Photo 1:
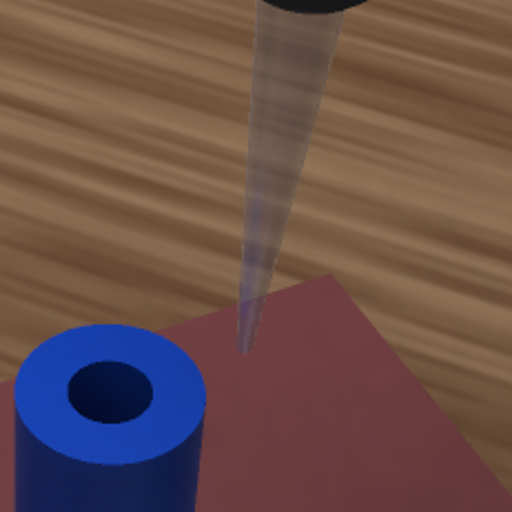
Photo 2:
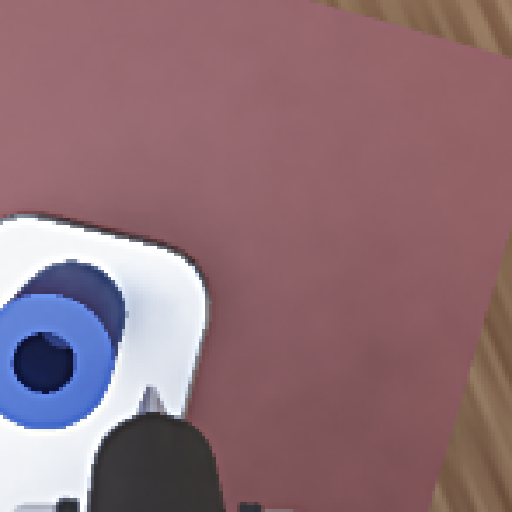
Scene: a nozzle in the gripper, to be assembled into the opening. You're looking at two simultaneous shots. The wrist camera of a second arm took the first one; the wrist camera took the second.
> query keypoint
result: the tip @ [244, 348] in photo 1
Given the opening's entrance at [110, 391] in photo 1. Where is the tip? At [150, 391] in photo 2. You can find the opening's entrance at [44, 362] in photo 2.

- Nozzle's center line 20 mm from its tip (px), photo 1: [272, 176]
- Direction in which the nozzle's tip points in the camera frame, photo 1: [-0.03, 0.68, 0.73]
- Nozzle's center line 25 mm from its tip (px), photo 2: [152, 436]
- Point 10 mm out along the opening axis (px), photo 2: [36, 375]
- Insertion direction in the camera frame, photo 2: [0.01, -0.32, 0.95]
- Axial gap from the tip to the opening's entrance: 0.2 mm
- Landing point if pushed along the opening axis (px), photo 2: [150, 390]
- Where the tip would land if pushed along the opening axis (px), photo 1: [243, 349]
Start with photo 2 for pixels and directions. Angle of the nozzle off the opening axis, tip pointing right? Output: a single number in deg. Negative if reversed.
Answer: -1
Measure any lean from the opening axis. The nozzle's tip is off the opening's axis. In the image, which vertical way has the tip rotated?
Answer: Up
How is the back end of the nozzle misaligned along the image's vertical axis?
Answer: Tilted down
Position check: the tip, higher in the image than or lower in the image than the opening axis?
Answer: Lower
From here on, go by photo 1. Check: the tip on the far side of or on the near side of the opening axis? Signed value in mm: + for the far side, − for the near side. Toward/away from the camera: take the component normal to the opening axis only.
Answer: 6.4
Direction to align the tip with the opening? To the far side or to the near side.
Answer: Near side
